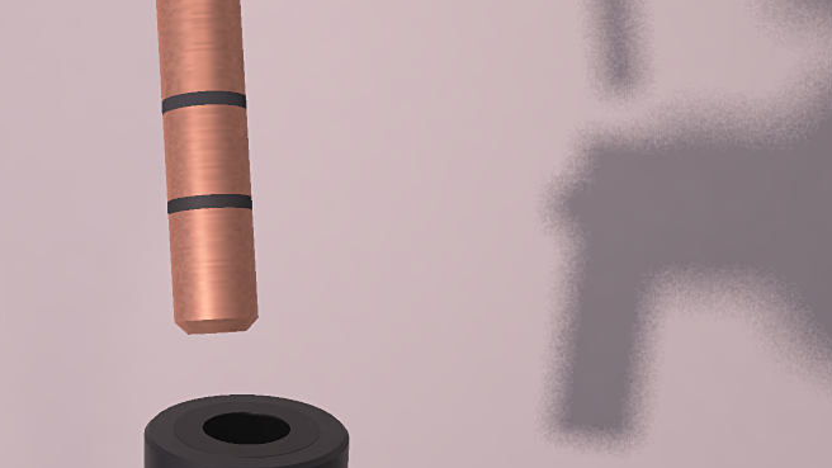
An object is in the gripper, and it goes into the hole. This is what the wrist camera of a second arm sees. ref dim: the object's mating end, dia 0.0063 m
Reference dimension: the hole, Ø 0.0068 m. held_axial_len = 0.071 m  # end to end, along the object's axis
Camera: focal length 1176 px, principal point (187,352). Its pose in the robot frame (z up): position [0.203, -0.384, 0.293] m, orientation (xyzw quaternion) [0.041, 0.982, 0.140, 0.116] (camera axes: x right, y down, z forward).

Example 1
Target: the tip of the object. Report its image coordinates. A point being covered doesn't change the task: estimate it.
(217,332)

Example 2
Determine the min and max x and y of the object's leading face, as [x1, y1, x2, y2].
[187, 331, 246, 334]

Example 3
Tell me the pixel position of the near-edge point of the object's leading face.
(216,332)

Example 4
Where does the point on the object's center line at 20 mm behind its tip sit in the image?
(201,67)

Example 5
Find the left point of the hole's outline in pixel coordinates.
(202,427)

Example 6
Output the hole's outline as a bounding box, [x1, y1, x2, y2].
[202, 412, 290, 445]

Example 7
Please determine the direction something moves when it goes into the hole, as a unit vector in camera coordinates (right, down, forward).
[0.00, 0.95, 0.31]

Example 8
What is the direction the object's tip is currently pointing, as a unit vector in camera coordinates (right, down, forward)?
[0.06, 1.00, 0.00]

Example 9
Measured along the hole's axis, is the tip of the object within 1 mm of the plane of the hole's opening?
No

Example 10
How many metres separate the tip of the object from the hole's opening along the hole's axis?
0.0079 m

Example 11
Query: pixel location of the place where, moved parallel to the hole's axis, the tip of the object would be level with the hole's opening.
(216,430)

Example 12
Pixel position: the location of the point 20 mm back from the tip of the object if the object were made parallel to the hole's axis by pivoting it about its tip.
(220,59)

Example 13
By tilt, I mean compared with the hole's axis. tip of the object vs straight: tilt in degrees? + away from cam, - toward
-18°

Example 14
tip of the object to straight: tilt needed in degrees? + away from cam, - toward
+18°

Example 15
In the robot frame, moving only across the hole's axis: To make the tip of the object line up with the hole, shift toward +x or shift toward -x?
-x

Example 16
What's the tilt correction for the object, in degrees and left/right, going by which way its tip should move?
4° left

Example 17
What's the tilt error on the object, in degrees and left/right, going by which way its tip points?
4° right

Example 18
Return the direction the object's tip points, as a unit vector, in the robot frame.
[-0.01, 0.96, 0.27]

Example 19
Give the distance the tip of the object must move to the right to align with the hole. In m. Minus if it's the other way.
+0.0023

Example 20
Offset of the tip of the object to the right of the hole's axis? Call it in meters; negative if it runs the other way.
-0.0023

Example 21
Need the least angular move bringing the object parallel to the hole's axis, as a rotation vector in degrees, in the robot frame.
[-17, 2, -7]

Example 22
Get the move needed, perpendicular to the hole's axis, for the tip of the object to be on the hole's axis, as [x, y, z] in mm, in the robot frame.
[-2.2, 0.3, -0.9]
